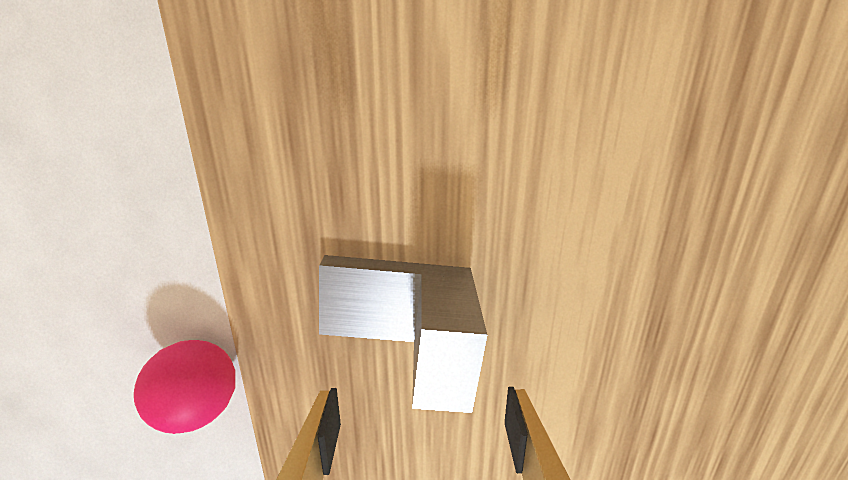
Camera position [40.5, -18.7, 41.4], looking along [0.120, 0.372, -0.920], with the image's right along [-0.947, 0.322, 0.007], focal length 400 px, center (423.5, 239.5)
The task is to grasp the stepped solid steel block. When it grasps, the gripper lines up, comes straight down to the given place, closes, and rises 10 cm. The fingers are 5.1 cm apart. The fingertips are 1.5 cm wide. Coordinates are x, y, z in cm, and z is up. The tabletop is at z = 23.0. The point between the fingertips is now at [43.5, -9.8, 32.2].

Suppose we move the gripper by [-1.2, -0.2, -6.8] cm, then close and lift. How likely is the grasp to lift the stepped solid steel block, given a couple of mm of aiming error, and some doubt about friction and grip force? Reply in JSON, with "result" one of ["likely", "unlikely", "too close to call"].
{"result": "too close to call"}

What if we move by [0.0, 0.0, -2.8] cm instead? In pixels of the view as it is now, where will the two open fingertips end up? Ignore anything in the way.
[353, 348] and [491, 347]

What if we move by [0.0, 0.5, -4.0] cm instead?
[362, 338] and [489, 337]

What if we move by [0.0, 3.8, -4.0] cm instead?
[391, 397] and [509, 396]

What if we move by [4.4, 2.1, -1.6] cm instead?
[260, 442] and [396, 441]

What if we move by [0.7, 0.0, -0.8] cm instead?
[325, 391] and [480, 390]

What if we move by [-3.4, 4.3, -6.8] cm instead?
[463, 343] and [567, 343]
